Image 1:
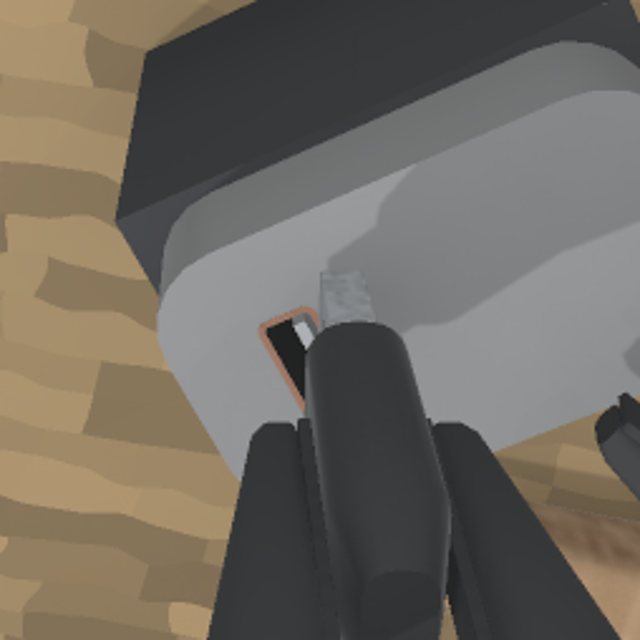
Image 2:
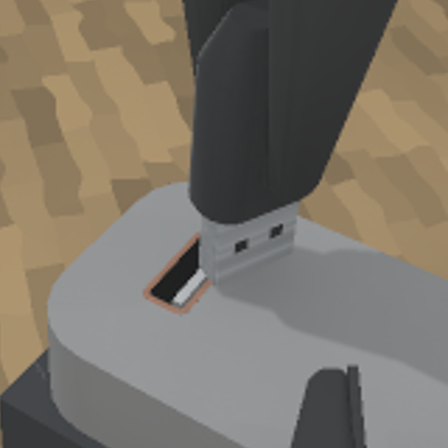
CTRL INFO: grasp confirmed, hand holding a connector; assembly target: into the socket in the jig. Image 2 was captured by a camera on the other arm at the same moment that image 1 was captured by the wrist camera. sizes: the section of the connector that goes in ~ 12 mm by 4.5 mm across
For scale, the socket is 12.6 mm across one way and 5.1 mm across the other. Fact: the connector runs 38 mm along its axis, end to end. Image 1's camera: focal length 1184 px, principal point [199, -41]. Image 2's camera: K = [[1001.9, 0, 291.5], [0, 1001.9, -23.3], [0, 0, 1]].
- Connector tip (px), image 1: [339, 320]

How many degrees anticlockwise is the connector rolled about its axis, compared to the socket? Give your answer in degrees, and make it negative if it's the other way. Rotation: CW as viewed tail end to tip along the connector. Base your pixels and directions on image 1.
-26.9
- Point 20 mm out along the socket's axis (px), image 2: [198, 147]
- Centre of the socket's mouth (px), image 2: [192, 271]

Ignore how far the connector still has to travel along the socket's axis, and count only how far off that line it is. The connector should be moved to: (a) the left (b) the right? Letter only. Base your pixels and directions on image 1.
a
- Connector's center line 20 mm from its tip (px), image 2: [258, 139]
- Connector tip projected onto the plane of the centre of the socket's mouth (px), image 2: [245, 266]
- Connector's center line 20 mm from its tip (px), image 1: [365, 453]

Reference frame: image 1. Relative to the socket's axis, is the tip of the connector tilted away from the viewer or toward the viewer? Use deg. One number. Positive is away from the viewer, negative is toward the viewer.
0.0

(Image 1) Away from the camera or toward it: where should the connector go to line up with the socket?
Away from it

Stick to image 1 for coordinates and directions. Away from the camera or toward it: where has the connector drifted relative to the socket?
Toward it
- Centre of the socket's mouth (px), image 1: [311, 366]
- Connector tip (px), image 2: [245, 259]
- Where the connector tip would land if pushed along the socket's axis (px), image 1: [338, 314]

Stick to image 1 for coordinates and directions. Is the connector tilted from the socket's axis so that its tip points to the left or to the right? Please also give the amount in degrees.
1.4° left
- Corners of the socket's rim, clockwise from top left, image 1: [263, 329], [307, 310], [358, 402], [314, 420]
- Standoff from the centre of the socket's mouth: 1.1 mm

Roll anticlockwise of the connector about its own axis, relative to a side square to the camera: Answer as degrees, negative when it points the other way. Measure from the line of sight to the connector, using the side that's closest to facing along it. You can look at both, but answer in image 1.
-11.5
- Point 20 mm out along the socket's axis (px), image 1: [326, 504]
